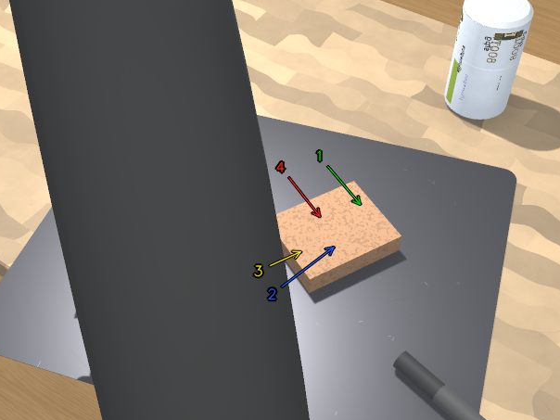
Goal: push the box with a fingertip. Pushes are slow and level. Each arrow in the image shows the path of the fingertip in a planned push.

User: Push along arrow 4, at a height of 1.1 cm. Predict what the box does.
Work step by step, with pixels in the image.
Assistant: The push goes from [288, 177] to [319, 216].
In the image, it goes mostly down.
The center of mass is at [332, 234].
The push's line passes through the center of mass.
Pushing down, through the center of mass, slides it with almost no turn.
Answer: It slides along with almost no turn.
